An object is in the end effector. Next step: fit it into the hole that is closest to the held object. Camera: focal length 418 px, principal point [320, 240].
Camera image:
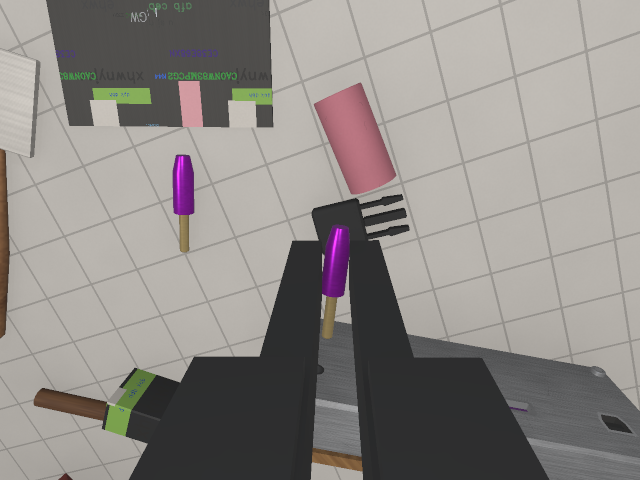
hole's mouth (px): [315, 369]
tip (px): [326, 337]
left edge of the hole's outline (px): [309, 367]
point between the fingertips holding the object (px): [335, 262]
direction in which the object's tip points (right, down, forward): [-0.11, 0.95, 0.29]
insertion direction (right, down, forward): [-0.16, 0.93, 0.33]
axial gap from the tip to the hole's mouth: 13.2 mm
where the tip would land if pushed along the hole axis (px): [321, 366]
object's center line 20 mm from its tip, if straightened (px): [336, 288]
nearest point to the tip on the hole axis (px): [321, 339]

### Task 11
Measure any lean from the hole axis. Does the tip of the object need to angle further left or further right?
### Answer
Further left

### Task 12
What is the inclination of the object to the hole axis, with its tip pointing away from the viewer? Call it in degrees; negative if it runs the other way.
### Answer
-2

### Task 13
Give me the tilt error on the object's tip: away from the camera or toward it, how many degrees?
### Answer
Toward the camera, 2°

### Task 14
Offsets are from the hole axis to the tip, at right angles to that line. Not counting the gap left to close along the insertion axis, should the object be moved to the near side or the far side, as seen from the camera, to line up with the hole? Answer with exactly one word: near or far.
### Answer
near

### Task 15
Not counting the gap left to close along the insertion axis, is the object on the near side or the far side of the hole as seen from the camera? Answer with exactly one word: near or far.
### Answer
far

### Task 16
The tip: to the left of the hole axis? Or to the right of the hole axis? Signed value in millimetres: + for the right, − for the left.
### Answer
1.8

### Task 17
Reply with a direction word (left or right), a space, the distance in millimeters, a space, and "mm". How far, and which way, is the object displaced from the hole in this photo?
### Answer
right 1.8 mm
